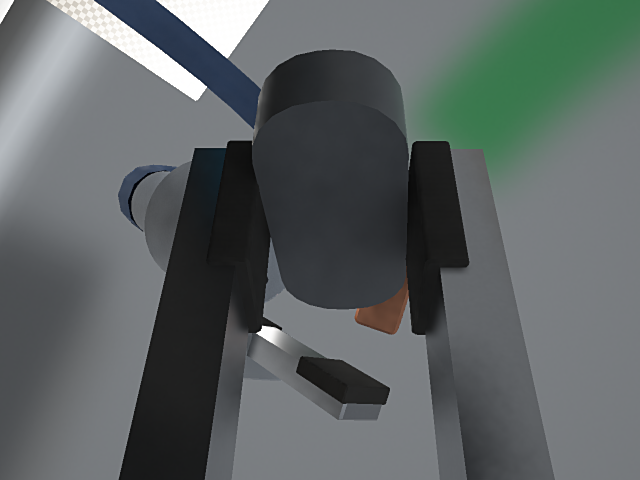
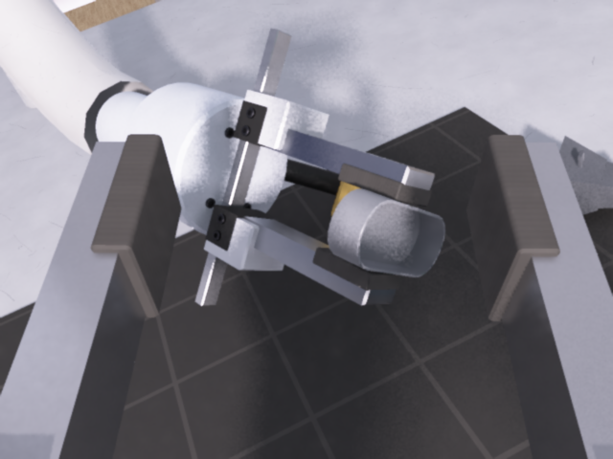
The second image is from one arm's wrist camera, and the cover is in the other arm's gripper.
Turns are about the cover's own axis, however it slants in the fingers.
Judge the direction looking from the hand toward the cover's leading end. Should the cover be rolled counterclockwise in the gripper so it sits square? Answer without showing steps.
no
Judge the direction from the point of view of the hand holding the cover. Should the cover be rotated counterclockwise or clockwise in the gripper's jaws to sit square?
clockwise
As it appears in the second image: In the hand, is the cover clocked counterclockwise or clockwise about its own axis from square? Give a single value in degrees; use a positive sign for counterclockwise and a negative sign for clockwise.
-5
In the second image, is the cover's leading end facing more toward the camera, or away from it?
toward
